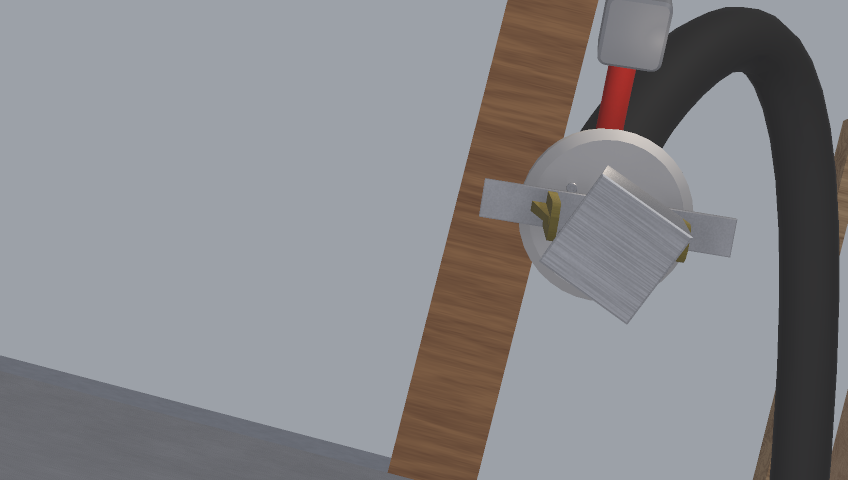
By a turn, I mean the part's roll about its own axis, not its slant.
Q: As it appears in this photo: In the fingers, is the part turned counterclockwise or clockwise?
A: clockwise
